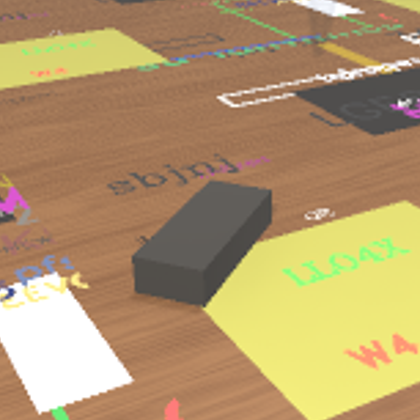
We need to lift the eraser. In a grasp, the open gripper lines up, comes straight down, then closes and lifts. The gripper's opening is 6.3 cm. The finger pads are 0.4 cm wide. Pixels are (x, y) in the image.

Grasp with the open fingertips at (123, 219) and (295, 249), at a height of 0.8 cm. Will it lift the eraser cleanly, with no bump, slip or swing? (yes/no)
yes
